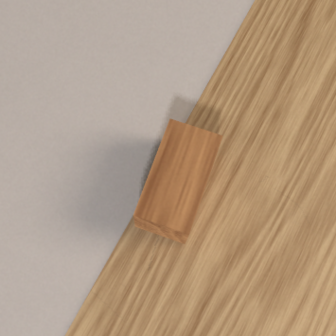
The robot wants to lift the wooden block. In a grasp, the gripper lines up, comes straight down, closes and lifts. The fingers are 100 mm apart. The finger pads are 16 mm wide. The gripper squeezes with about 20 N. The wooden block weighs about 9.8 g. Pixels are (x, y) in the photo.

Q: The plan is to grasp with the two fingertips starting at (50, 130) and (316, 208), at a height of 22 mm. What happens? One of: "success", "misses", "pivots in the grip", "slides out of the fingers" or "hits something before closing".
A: misses
